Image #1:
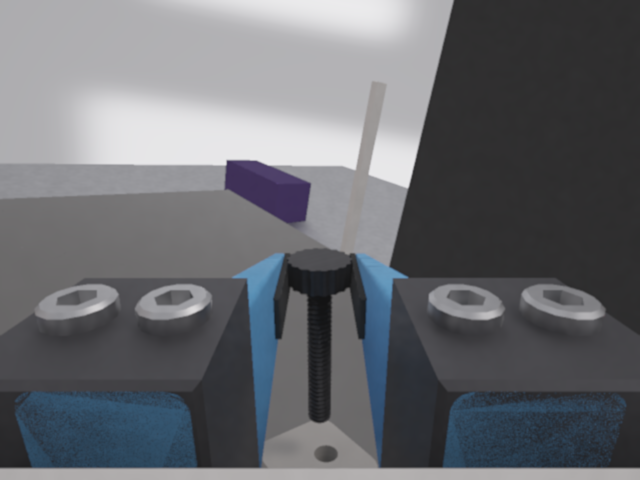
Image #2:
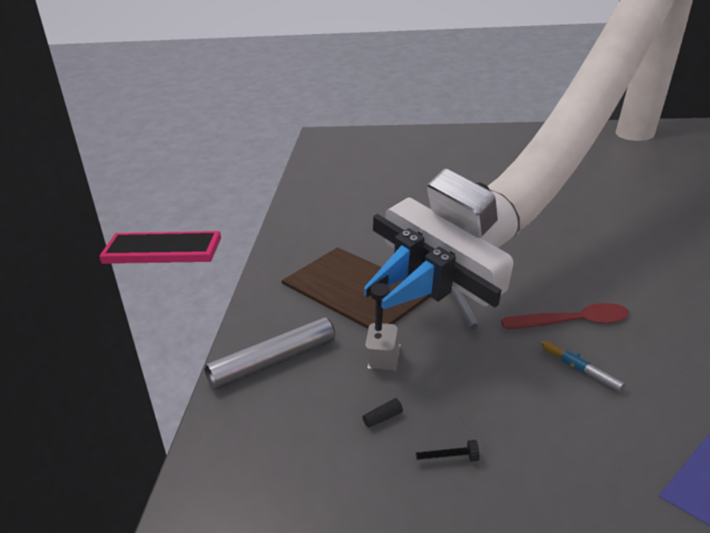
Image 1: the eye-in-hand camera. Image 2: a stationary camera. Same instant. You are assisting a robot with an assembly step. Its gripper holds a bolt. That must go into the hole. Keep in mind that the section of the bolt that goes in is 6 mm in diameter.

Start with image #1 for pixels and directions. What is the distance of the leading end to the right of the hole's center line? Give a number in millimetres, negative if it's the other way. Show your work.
Leading end at [319, 415], hole at [326, 453]
Gap along the axis ≈ 10.8 mm
Pushed straight in, it lands at [319, 453]
Its miss has a component of 6.6 px to the left
Scale that way ≈ 3.83 px/mm
Offset = 6.6 / 3.83 = 1.7 mm
So: -1.7
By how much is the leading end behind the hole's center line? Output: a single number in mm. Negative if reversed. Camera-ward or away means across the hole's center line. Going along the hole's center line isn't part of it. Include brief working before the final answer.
Image #1: leading end at [319, 415], hole at [326, 453]
Image #2: leading end at [378, 328], hole at [378, 335]
Let g be the gap along the axis, d the offset away from image #1's camera, and s the offset to the right in image #1
s ≈ -1.7 mm
In image #1 it looks 8.5 mm out along the axis: 0.78 g + 0.62 d + 0.01 s = 8.5
In image #2 it looks 5.3 mm out along the axis: 0.6 g - 0.5 d + 0.62 s = 5.3
Solving: g = 10.8 mm, d = 0.2 mm
So: 0.2
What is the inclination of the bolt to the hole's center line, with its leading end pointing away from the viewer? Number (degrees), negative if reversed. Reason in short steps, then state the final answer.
If it were straight, the bolt would be seen about 56° from end-on
It's seen about 47° from end-on
Its rear end leans 56 - 47 = 9° toward the viewer, so its leading end points away from the viewer
So: 9
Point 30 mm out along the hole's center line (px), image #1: [326, 344]
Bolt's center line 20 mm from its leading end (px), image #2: [379, 311]
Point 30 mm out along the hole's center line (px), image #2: [374, 312]
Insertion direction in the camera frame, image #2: [0.12, 0.68, 0.73]
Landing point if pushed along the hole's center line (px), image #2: [379, 337]
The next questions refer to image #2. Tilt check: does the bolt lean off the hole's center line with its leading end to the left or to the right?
Left
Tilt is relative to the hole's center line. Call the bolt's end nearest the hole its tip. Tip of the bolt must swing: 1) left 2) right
2
